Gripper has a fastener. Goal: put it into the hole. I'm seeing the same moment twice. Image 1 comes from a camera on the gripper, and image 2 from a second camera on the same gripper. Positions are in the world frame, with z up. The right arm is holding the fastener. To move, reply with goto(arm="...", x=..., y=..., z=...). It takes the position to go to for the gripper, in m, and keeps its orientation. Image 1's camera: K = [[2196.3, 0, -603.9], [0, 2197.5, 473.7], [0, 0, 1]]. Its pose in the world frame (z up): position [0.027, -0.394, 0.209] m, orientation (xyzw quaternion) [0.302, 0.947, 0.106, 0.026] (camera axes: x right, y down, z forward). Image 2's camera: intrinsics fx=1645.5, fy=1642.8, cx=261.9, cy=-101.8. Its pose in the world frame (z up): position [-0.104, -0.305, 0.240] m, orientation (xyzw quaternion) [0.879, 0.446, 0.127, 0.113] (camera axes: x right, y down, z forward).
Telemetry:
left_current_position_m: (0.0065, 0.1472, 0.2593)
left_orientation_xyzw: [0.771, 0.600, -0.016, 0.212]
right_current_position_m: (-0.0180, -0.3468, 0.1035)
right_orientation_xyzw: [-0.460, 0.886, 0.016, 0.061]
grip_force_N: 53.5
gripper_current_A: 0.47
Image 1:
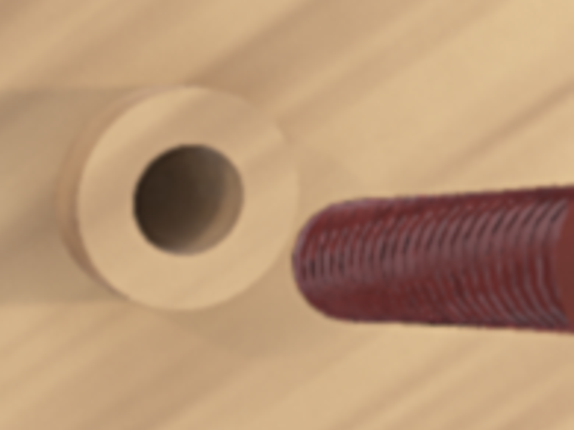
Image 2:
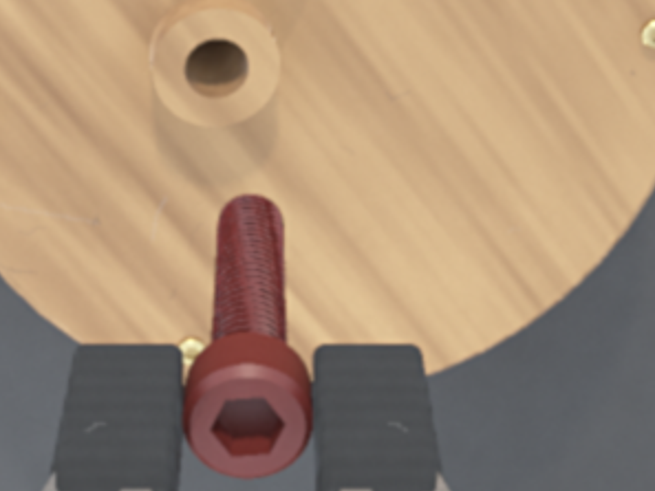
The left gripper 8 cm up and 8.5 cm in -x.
goto(arm="left", x=-0.0785, y=0.1472, z=0.3393)
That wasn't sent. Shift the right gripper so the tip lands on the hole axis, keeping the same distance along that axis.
goto(arm="right", x=-0.0208, y=-0.3452, z=0.1035)
